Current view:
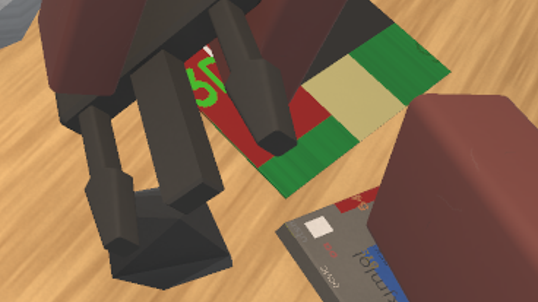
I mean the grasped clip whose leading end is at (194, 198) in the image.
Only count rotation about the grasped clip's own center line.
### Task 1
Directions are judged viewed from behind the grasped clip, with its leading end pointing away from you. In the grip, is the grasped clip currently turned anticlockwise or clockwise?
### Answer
Anticlockwise
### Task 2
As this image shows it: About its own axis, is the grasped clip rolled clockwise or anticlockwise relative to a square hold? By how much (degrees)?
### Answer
Clockwise, 31.3°
